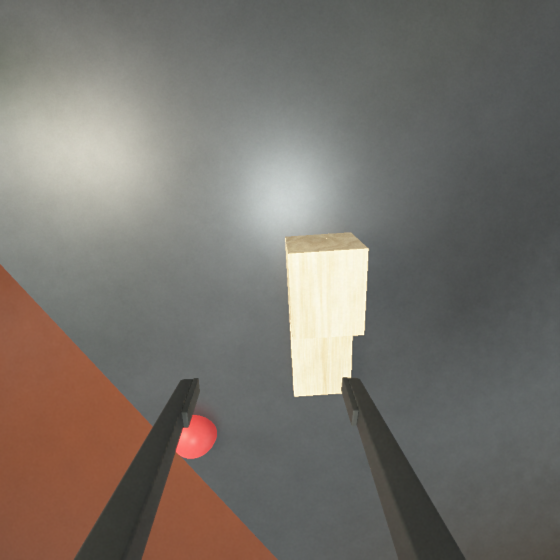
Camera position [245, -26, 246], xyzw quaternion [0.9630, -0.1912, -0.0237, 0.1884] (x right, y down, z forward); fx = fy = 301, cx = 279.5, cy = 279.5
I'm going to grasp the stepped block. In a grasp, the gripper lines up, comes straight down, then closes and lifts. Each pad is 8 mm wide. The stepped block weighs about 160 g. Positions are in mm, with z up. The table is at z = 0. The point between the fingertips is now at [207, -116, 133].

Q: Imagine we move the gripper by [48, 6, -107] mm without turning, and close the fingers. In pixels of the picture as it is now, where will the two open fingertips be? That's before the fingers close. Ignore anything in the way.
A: [282, 262] and [367, 262]

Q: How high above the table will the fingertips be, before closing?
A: 26 mm

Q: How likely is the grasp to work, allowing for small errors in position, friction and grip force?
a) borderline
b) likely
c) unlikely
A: b

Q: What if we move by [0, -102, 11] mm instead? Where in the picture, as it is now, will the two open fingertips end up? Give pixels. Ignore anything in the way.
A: [282, 535] and [401, 532]

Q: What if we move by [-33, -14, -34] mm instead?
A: [174, 378] and [284, 378]

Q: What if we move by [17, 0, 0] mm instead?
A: [232, 372] and [376, 371]

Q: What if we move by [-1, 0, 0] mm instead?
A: [197, 385] and [339, 383]
